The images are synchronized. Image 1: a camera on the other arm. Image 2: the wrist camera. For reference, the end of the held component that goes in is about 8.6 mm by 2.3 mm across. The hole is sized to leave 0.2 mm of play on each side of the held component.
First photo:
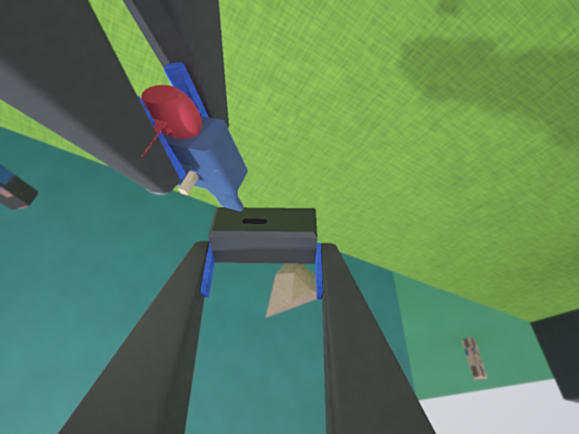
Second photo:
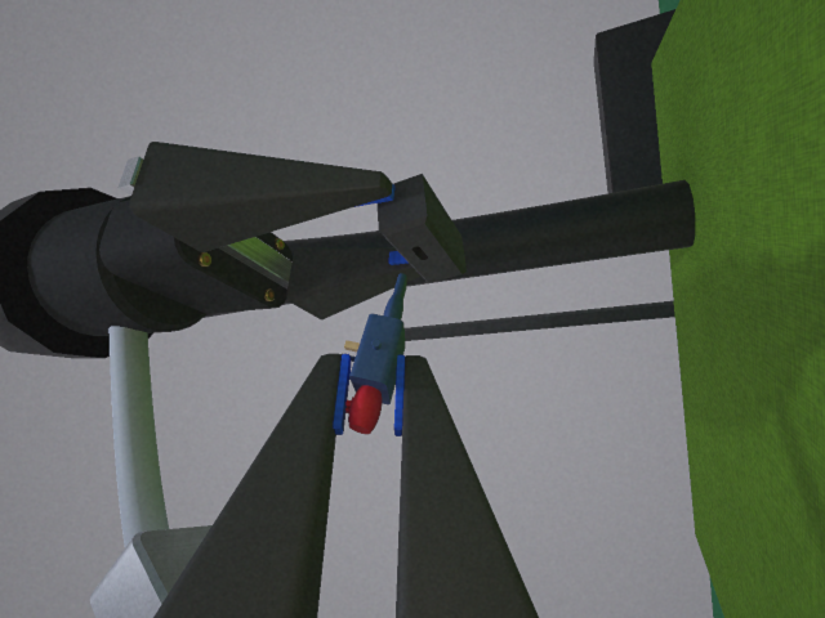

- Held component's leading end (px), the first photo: (232, 206)
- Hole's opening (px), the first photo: (254, 221)
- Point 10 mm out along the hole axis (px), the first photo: (252, 200)
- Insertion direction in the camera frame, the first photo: [0.00, 0.71, 0.70]
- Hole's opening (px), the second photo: (420, 253)
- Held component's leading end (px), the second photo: (403, 280)
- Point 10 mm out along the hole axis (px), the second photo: (423, 282)
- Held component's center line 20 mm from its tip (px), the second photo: (385, 342)
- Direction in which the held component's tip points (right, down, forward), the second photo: [0.23, -0.87, 0.44]
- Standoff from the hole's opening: 10.9 mm
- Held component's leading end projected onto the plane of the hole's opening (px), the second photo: (400, 248)
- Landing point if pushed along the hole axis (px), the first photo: (236, 229)

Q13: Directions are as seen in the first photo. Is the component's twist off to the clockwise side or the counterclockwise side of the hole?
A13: clockwise

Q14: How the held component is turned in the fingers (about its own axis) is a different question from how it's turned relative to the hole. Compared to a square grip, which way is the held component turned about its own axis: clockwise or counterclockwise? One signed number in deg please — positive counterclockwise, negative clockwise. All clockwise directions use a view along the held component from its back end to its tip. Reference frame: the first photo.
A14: 1

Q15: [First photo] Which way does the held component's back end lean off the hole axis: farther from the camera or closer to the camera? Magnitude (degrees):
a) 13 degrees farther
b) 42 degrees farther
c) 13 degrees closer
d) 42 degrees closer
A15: c

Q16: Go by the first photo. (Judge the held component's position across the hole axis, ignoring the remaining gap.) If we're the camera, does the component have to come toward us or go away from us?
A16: away from us

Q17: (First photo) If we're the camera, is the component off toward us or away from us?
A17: toward us

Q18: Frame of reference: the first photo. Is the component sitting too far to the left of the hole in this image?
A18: Yes

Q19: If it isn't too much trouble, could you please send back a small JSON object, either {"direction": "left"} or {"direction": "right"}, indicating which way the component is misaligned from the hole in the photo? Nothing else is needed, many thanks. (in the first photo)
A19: {"direction": "left"}

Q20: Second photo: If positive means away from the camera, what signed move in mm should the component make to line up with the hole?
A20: +4.1 mm

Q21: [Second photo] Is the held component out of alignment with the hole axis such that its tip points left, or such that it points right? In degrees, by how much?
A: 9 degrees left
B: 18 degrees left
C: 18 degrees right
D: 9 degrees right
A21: C

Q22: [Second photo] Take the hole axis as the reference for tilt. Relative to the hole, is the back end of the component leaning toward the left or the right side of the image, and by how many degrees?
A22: Toward the left side, 18 degrees

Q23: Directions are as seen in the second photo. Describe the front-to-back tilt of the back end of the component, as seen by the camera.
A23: Leaning toward the camera

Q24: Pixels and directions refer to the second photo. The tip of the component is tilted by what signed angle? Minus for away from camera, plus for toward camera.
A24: -4°
